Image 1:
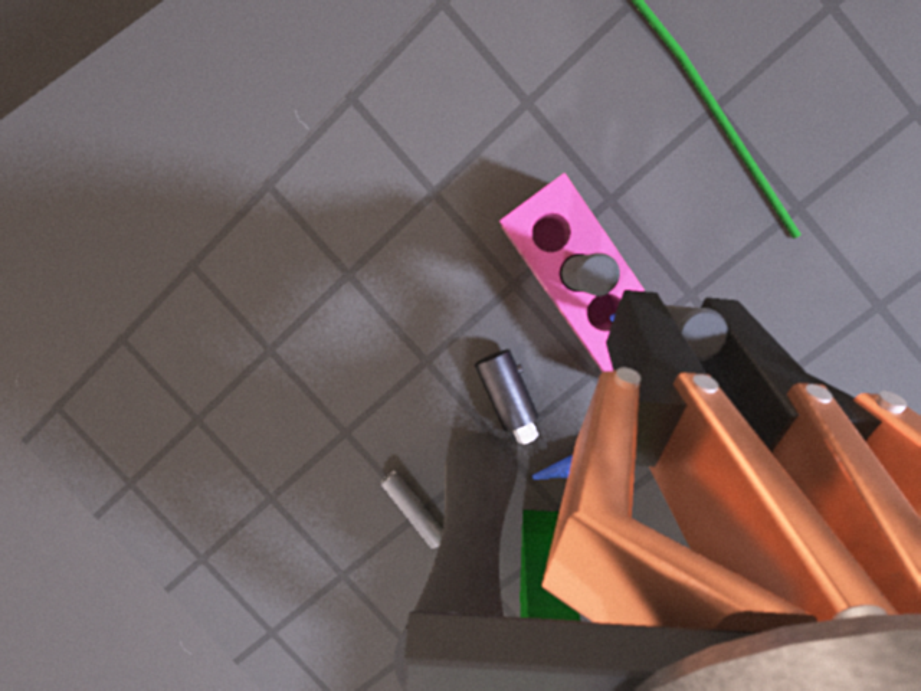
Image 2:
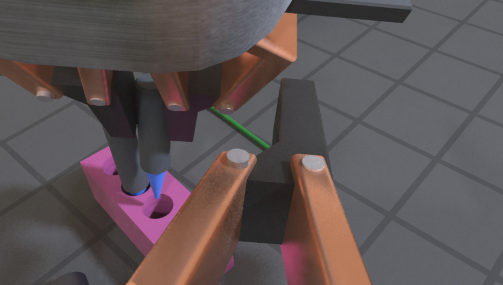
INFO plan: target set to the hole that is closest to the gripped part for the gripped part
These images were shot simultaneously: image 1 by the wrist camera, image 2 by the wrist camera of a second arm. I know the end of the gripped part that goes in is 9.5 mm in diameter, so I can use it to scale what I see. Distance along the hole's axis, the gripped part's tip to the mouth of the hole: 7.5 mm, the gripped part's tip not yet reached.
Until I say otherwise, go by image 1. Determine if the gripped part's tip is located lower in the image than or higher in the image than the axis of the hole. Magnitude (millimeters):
1.1 mm lower
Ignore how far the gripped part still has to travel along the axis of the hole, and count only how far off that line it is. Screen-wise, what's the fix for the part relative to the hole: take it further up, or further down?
Take it further up on the screen.
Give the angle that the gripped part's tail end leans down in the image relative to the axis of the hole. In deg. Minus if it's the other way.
-2
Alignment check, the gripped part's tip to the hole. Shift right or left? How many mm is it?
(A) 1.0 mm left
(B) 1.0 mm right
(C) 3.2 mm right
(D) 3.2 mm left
A
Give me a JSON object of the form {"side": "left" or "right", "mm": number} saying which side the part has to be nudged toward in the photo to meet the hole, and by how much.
{"side": "left", "mm": 1.0}
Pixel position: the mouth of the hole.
(606, 312)
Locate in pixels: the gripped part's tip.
(612, 317)
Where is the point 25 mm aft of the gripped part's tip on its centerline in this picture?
(640, 322)
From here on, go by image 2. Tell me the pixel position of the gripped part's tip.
(157, 197)
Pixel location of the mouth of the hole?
(157, 206)
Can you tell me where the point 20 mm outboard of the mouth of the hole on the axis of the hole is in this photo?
(149, 176)
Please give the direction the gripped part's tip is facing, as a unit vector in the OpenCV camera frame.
[-0.11, 0.75, 0.65]
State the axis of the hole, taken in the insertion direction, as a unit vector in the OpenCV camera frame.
[0.03, 0.72, 0.69]
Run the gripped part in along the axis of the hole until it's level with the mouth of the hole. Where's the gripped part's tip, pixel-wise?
(159, 207)
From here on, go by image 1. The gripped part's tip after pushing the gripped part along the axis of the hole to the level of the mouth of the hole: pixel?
(608, 315)
